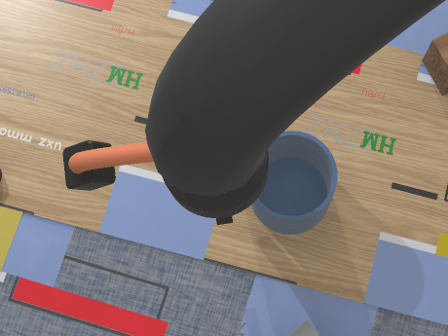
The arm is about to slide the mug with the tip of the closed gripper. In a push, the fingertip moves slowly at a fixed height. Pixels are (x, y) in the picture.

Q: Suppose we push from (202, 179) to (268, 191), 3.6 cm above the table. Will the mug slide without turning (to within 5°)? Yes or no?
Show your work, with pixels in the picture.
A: In the picture, it goes mostly right.
The center of mass is at (285, 181).
The push's line passes below the center of mass.
Pushing right, below the center of mass, turns it counterclockwise.
Answer: No
